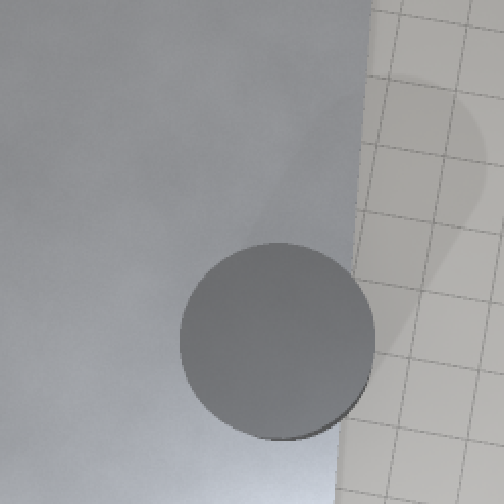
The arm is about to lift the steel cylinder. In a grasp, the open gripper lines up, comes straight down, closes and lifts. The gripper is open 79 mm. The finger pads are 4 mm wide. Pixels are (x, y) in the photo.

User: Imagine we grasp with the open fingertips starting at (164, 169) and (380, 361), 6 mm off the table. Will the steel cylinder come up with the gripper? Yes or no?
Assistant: No
